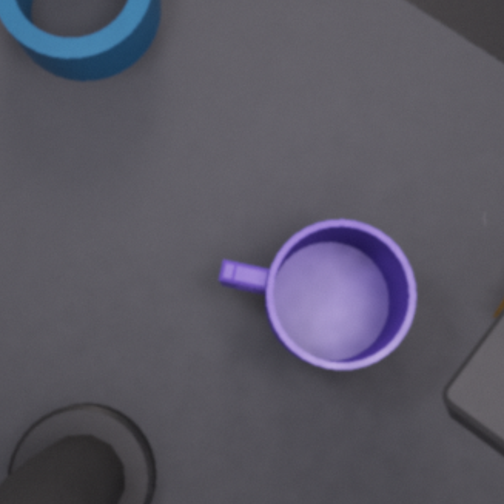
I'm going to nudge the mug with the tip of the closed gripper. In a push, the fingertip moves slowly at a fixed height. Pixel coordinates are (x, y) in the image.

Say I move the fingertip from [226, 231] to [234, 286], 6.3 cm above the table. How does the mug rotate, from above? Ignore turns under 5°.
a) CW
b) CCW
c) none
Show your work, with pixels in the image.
In the image, it goes mostly down.
The center of mass is at [324, 296]. Projected to the push's height, it's at [328, 293].
The push's line passes left of the center of mass.
Pushing down, left of the center of mass, turns it counterclockwise.
Answer: b
